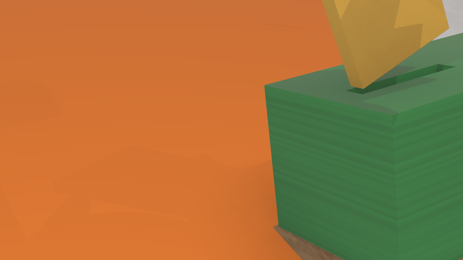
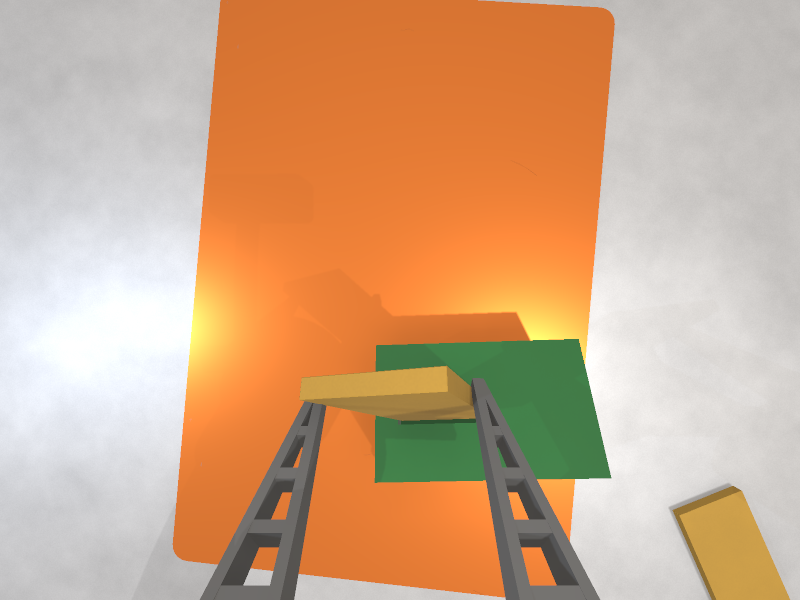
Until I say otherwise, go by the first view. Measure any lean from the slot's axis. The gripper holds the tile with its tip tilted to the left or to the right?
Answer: The tip is tilted to the right.
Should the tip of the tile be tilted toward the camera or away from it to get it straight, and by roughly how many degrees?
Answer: Toward the camera, 13°
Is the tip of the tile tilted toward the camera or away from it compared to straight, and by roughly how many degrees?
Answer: Away from the camera, 13°
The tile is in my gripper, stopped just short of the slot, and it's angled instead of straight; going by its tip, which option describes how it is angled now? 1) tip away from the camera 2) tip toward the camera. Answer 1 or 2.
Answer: 1
